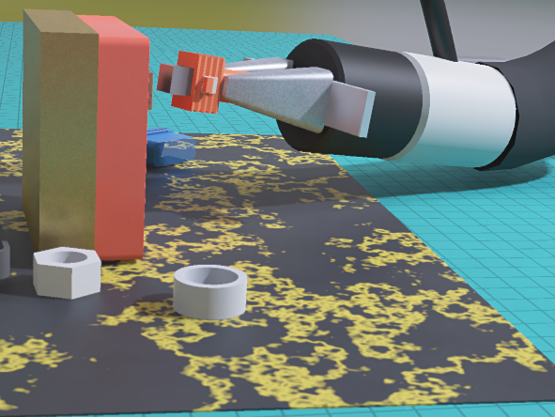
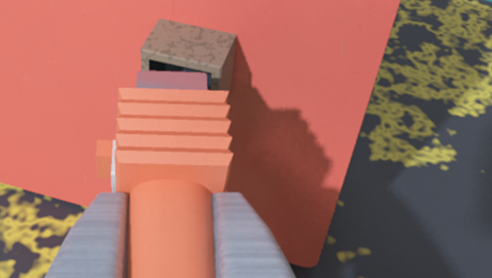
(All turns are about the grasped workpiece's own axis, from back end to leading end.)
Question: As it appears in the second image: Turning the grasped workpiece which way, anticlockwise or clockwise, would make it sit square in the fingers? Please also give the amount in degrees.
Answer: anticlockwise, 3°
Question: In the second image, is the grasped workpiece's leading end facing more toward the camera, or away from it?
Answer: away
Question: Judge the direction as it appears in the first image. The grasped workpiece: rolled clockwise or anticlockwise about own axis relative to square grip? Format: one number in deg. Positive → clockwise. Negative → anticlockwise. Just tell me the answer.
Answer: -3
